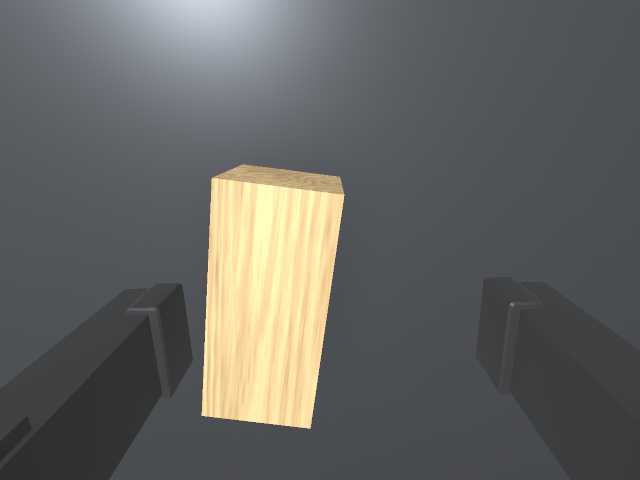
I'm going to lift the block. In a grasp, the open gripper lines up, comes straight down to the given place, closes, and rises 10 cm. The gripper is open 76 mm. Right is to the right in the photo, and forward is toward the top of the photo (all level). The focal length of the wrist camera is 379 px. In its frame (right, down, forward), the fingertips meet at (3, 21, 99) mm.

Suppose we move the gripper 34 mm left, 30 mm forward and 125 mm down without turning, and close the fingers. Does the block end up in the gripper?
No.

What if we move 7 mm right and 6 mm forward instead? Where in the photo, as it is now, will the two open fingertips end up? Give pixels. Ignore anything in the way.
(212, 302) and (508, 297)

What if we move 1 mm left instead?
(186, 323) and (476, 319)

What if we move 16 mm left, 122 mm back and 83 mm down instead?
(233, 442) and (368, 441)

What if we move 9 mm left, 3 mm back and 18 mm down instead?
(182, 304) and (426, 301)

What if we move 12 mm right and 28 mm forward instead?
(225, 222) and (543, 215)

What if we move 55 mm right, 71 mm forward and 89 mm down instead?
(370, 76) and (548, 70)

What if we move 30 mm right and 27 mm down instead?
(307, 283) and (538, 279)
